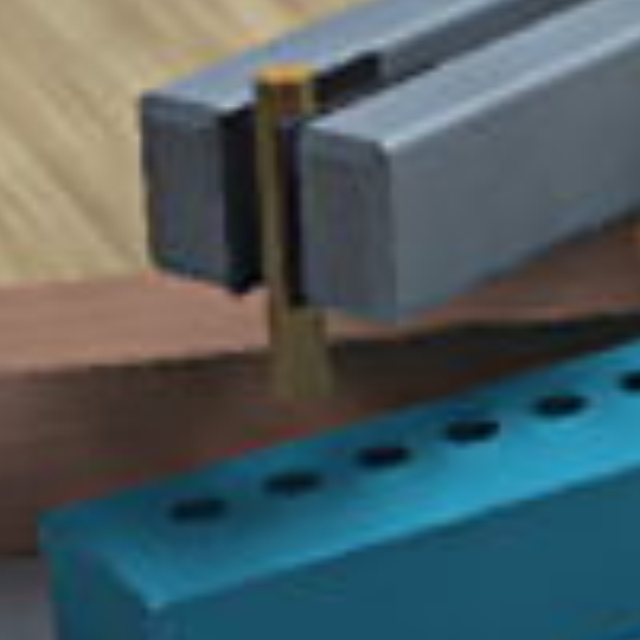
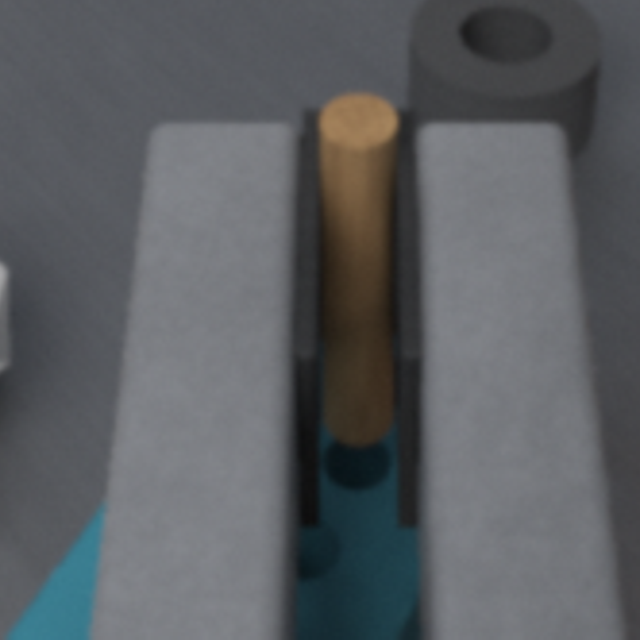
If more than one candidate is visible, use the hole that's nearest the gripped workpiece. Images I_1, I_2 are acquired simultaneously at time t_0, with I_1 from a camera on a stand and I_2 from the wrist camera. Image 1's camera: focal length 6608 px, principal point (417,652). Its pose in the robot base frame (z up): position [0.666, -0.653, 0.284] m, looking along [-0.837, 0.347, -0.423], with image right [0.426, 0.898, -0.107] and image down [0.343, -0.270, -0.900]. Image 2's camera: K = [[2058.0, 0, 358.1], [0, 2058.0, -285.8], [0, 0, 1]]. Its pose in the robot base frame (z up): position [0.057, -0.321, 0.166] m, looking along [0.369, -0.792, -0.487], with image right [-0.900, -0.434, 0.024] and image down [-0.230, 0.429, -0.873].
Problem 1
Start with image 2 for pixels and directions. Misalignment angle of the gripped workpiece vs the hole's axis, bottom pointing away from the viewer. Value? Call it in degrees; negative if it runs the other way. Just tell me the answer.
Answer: 4

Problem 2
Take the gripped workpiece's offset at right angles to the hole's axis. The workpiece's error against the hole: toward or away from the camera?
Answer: Toward

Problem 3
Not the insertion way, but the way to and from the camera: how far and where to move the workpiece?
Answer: 2.9 mm farther from the camera

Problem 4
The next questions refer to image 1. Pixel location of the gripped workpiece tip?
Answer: (300,392)

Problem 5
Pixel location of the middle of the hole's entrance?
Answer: (291,483)

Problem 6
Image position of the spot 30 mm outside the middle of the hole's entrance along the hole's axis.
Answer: (256,201)

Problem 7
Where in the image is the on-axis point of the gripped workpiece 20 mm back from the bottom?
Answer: (288,200)

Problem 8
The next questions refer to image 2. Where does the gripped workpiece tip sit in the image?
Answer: (358,416)

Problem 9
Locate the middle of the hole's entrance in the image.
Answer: (356,462)

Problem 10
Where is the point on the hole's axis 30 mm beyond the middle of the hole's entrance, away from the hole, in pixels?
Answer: (365,196)

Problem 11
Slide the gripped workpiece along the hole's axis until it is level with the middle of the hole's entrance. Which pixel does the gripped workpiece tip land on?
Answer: (356,489)

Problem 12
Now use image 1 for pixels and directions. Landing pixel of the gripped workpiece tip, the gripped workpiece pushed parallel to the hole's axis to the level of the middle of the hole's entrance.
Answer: (310,472)
